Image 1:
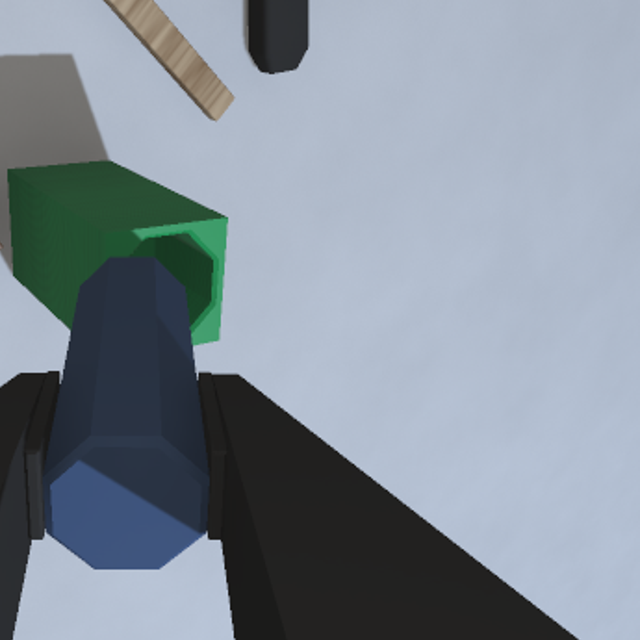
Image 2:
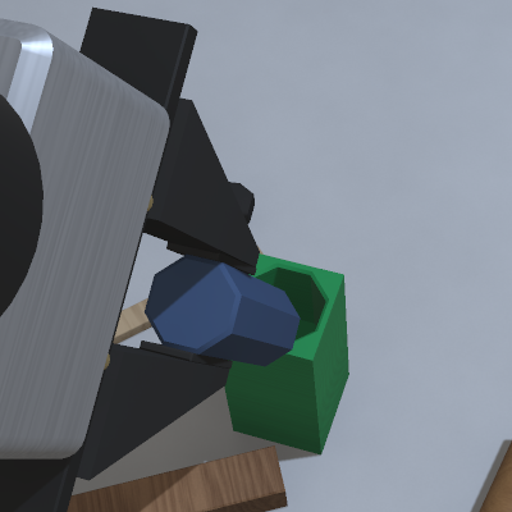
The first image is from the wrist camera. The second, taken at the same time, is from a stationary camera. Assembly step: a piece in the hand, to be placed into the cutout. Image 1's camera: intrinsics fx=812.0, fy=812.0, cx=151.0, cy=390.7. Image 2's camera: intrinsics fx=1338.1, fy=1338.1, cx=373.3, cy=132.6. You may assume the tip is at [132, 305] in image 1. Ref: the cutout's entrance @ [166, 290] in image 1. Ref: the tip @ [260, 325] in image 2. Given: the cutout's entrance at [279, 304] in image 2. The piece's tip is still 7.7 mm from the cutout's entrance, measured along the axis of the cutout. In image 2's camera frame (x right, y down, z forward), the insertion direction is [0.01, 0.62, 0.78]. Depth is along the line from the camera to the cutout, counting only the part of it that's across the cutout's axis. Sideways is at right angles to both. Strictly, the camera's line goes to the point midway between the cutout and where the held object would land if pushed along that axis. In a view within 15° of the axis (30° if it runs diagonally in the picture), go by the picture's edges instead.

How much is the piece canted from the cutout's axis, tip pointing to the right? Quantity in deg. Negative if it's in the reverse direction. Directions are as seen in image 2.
12

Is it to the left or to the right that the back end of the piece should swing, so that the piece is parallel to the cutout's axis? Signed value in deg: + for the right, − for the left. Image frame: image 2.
12

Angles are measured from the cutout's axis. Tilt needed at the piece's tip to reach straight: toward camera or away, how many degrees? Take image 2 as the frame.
Toward, 25°

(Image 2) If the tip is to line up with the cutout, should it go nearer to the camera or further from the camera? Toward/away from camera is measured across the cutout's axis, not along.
further

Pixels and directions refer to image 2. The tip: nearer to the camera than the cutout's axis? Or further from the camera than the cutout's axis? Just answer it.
nearer

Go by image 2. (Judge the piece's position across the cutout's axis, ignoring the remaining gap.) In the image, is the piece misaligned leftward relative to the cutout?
Yes

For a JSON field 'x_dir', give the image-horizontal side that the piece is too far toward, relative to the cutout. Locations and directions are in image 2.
left

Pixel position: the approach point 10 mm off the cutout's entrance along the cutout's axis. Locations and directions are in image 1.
[186, 304]

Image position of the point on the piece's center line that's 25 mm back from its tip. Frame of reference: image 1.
[131, 351]

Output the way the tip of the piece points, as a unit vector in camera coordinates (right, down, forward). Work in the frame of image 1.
[-0.01, -0.47, 0.88]

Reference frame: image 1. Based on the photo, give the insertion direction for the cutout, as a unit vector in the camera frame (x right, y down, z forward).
[-0.47, -0.43, 0.77]

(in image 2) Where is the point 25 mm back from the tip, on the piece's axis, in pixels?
[241, 319]

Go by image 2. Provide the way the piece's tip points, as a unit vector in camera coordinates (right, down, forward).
[0.14, 0.21, 0.97]

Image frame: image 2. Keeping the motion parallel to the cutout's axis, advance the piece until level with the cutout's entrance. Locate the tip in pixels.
[262, 337]

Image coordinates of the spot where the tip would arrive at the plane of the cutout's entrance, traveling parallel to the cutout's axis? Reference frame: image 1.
[118, 294]

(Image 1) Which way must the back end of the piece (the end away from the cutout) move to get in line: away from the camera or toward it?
Away from the camera

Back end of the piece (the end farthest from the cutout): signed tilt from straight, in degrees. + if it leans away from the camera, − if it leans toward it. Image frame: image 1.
-22°
